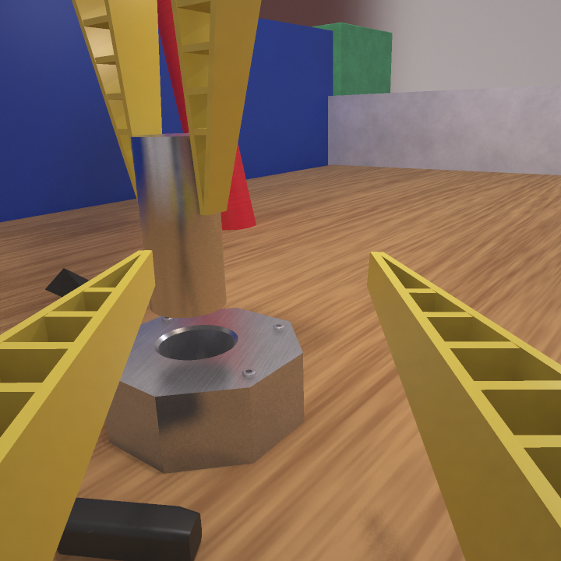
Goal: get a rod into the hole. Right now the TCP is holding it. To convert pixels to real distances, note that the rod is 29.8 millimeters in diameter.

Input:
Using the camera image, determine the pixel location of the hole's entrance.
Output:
(196, 341)
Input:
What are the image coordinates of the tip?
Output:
(188, 303)
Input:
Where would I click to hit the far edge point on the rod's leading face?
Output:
(187, 291)
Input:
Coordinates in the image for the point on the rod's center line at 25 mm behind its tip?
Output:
(183, 242)
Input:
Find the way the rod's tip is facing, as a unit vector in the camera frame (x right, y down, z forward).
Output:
[0.03, 0.95, 0.31]
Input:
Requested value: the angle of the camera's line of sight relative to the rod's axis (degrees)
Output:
69.9 degrees
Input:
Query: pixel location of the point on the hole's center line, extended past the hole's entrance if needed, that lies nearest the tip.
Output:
(193, 304)
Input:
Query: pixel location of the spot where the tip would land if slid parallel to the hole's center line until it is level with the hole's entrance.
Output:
(192, 339)
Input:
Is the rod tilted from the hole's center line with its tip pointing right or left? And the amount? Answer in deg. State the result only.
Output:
0.0 degrees
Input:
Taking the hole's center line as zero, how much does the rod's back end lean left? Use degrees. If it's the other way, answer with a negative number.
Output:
0.0
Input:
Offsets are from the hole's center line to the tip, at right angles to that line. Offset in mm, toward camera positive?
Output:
-2 mm
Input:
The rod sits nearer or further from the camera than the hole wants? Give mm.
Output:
Further, 2 mm.
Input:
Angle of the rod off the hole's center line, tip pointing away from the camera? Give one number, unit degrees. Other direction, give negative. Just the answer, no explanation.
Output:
0.0
